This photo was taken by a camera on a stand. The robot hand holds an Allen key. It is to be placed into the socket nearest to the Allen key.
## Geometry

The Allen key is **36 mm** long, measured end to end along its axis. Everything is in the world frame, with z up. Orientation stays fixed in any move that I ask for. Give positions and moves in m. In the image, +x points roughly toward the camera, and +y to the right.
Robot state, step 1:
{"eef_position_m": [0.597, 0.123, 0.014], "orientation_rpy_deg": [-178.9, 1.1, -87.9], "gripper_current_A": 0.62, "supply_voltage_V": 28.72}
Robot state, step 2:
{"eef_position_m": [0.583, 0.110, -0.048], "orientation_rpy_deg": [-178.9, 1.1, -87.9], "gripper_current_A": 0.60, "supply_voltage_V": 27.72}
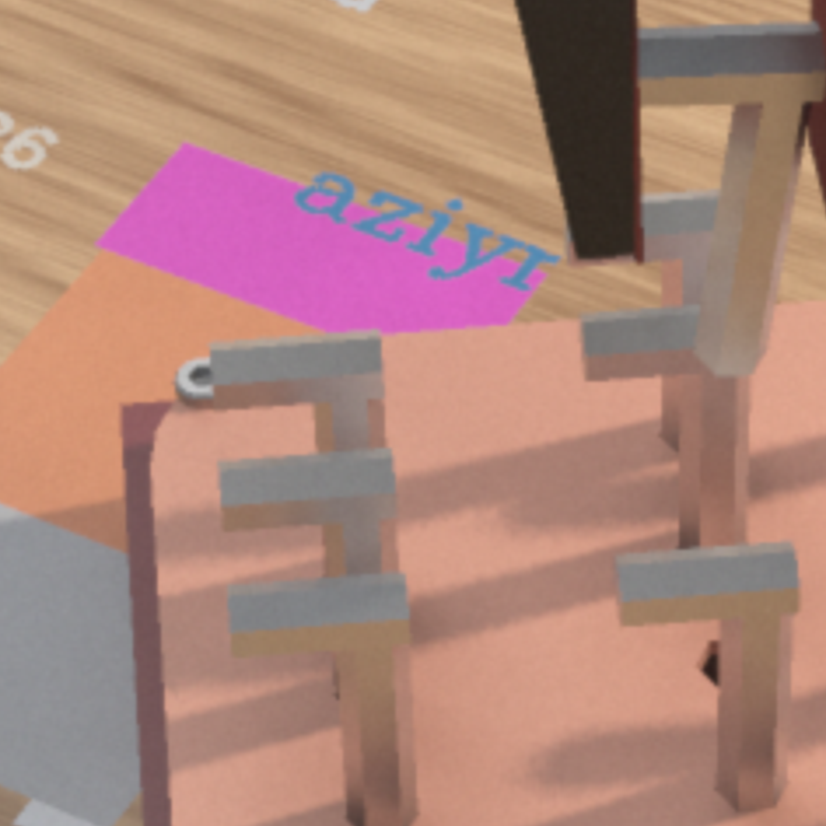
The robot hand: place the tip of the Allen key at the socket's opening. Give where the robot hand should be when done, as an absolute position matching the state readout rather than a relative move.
[0.580, 0.111, -0.089]
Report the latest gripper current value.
0.60 A
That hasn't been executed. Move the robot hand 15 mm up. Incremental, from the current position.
[0.000, 0.000, 0.015]
